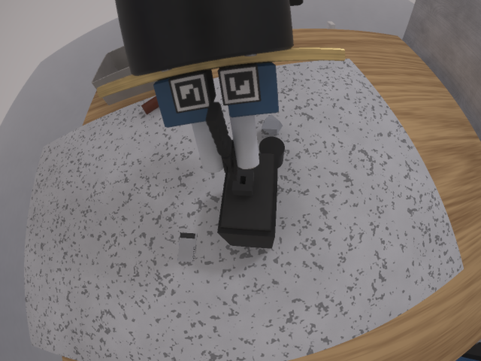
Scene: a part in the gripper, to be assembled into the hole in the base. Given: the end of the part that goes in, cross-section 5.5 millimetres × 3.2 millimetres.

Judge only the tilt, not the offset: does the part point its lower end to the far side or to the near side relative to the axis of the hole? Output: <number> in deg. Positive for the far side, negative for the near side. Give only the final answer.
5
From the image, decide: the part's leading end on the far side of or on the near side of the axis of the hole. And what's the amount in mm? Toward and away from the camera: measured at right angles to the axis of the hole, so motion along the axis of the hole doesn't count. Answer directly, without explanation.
near side, 2 mm
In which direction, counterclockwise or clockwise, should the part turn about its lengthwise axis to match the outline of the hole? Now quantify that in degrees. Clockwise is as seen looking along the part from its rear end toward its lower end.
Can't tell exactly from this view: somewhere between 29 degrees clockwise and 5 degrees counterclockwise. I'd look again from closer, or from another side.
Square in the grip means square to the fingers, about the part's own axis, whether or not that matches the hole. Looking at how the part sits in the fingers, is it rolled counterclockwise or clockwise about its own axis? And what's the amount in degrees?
Unclear from this view: somewhere between 38 degrees clockwise and 4 degrees clockwise. I'd look again from closer, or from another side.
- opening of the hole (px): (242, 180)
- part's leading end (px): (235, 177)
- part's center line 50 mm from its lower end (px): (221, 137)
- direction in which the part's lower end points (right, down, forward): [0.10, 0.35, 0.93]
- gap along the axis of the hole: 12 mm
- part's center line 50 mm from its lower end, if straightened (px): (221, 130)
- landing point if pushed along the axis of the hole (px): (237, 184)
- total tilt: 5 degrees
